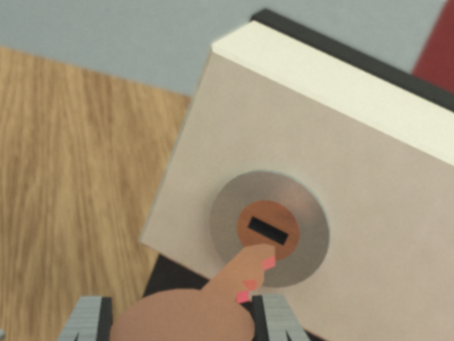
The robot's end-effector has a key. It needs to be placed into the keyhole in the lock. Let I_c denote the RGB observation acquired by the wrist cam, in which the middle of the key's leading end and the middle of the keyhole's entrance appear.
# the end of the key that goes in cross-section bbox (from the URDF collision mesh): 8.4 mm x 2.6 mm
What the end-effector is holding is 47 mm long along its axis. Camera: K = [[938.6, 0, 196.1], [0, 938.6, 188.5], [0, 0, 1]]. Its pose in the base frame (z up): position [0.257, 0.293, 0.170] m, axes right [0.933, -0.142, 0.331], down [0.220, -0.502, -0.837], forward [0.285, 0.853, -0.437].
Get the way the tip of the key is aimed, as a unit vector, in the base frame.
[0.61, 0.77, 0.21]
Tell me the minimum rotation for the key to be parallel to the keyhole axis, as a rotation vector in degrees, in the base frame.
[-11, 6, 8]
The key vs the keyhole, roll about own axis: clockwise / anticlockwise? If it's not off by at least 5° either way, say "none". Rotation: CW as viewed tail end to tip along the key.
anticlockwise
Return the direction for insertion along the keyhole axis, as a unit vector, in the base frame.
[0.51, 0.86, 0.00]
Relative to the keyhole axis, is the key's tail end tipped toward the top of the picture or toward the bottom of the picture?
down
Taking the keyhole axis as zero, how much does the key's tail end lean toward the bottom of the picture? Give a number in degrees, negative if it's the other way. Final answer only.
+9
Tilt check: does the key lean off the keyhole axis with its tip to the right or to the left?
right
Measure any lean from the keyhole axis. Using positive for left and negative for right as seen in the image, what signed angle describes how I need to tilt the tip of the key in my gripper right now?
12°
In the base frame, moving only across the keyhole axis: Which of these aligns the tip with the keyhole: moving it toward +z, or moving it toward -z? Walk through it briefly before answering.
Move to the right ≈ -3.4 mm, along [0.81, -0.47, 0.35]
Move toward the bottom of the picture ≈ 0.1 mm, along [0.30, -0.18, -0.94]
z: -3.4 × 0.35 + 0.1 × -0.94 = -1.3 mm
Answer: -z
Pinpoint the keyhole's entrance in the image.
x=267, y=230
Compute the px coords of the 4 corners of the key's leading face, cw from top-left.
x=264, y=243, x=275, y=246, x=275, y=256, x=264, y=253
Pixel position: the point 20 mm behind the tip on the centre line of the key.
x=221, y=299
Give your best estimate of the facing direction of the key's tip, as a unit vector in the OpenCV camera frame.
[0.53, -0.43, 0.73]
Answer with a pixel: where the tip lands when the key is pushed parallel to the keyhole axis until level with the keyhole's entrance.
x=282, y=232
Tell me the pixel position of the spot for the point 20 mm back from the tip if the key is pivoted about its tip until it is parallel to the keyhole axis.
x=240, y=289
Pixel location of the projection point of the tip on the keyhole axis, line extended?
x=254, y=248
